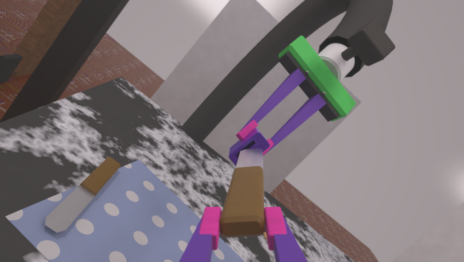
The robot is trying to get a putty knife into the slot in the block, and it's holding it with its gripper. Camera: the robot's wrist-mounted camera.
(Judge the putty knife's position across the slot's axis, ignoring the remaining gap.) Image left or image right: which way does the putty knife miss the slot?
Image right
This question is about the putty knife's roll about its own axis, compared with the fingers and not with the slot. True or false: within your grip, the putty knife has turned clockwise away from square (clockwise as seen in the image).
False
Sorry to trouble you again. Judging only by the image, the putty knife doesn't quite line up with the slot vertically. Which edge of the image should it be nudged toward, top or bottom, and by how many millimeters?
Bottom, 2.0 mm
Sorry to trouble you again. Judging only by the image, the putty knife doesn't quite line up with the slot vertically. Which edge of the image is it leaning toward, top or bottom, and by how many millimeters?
Top, 2.0 mm
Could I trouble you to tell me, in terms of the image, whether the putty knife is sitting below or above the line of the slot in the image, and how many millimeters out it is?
Above, 2.0 mm
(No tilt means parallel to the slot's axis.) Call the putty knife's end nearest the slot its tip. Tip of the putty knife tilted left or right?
Right
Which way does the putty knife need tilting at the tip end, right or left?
Left
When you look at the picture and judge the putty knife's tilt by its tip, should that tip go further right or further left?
The tip should go further left.
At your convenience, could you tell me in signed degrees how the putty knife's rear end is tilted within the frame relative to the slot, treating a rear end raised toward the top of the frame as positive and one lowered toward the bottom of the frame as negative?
-4°
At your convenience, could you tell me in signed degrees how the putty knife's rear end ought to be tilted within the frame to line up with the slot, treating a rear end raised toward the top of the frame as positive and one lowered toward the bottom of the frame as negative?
+4°
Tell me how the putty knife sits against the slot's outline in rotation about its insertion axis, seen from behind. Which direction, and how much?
Clockwise, 34 degrees
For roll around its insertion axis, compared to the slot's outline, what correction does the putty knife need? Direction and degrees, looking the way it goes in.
Counterclockwise 34°
